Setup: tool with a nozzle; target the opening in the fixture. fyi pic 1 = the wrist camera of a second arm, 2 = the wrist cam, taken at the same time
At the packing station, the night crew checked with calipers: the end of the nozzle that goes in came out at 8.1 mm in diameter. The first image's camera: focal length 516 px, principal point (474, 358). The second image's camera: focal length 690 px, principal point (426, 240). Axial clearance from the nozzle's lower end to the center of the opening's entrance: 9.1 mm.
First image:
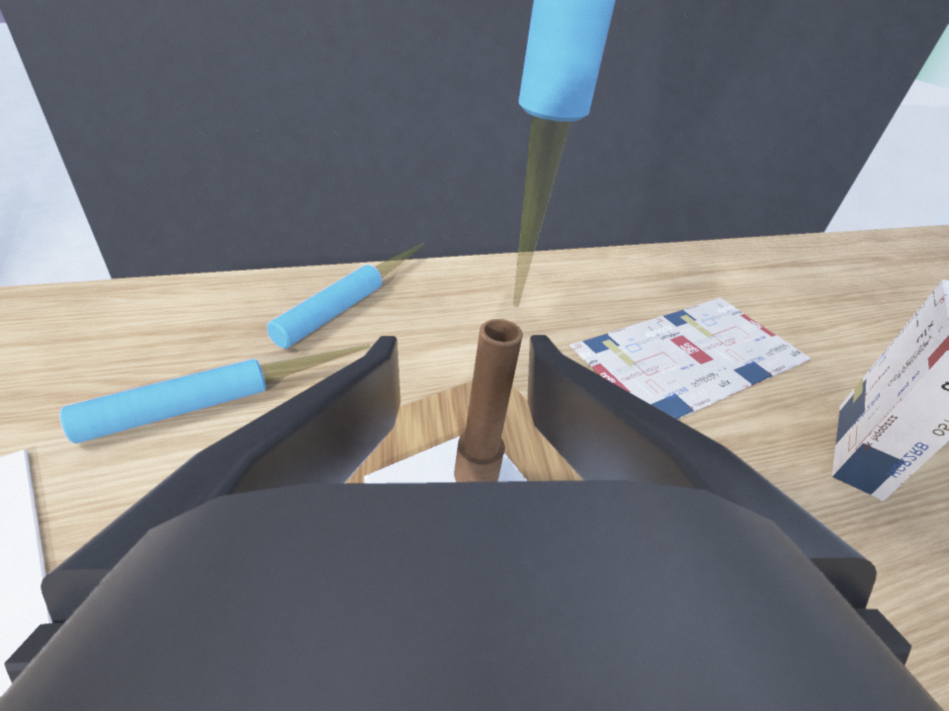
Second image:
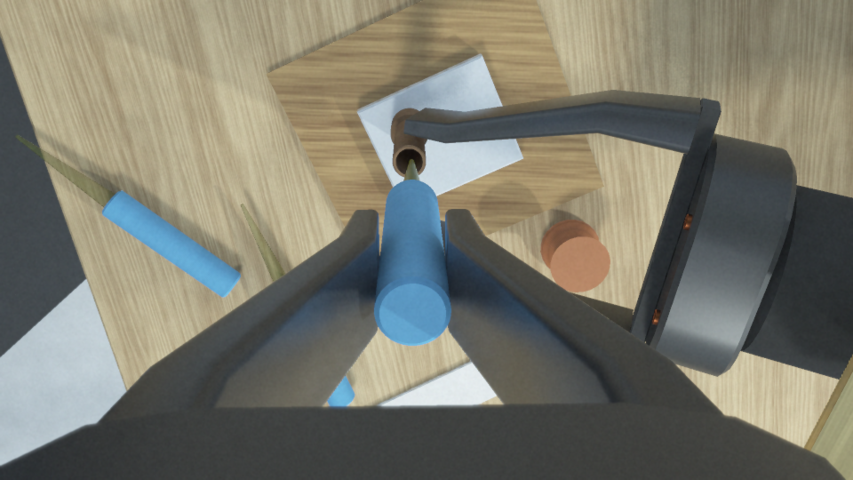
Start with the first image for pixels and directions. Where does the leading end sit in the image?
(515, 305)

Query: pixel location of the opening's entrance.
(501, 330)

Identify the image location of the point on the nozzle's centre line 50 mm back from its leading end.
(555, 98)

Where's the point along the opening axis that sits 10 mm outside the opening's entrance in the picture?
(506, 300)

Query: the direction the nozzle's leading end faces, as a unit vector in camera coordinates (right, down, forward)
[-0.10, 0.76, 0.65]

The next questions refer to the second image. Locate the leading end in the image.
(411, 161)

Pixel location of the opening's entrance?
(409, 162)

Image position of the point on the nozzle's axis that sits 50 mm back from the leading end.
(411, 206)

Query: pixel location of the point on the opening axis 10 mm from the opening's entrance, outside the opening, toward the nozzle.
(409, 169)

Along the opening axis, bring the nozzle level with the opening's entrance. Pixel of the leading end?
(411, 155)

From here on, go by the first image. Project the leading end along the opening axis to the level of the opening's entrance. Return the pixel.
(510, 332)

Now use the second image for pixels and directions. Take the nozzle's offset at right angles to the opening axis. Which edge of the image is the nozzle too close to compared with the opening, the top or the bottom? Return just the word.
top

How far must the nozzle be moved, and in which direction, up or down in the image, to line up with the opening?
2.4 mm down

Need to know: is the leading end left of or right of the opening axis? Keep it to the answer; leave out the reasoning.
right
